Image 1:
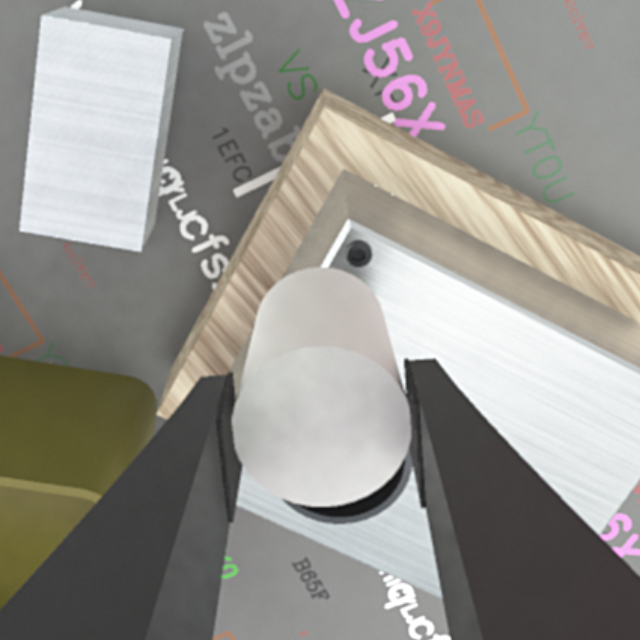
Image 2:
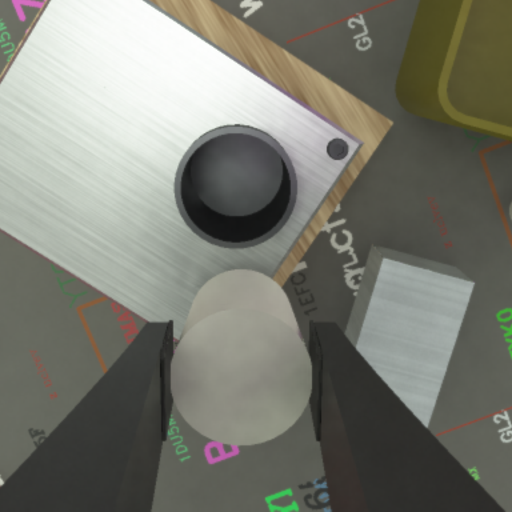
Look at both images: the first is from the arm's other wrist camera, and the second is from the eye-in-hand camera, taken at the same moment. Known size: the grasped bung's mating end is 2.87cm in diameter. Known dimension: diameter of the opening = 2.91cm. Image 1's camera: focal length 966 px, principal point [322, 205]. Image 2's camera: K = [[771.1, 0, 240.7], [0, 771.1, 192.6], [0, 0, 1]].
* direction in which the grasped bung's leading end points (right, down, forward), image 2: [0.00, -0.14, 0.99]
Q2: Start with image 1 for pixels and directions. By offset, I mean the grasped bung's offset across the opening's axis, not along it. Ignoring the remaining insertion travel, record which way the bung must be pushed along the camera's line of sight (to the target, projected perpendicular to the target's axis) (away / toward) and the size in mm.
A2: Away, 34.4 mm
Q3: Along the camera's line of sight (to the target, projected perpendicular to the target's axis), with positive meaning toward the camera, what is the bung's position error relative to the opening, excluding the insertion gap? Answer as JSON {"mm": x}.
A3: {"mm": 34.4}
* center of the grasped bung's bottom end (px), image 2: [241, 319]
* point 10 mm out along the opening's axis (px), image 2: [235, 193]
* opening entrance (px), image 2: [235, 188]
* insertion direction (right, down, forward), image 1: [-0.01, -0.29, 0.96]
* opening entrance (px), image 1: [340, 461]
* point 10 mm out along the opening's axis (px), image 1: [341, 487]
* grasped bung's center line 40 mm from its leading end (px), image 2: [241, 375]
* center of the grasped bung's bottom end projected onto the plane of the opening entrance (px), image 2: [241, 315]
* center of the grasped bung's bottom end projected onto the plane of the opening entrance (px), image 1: [320, 320]
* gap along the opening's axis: 3.6 mm
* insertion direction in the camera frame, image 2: [0.00, -0.14, 0.99]
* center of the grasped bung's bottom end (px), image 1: [320, 327]
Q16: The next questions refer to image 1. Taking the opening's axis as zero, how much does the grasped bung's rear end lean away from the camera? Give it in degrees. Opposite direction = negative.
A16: 0
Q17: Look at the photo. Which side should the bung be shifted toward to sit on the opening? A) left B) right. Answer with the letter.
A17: B
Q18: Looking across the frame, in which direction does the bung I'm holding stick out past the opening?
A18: To the left.
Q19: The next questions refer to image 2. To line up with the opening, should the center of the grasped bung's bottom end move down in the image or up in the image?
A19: up
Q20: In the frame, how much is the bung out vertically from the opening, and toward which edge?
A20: 34.5 mm, toward the bottom edge
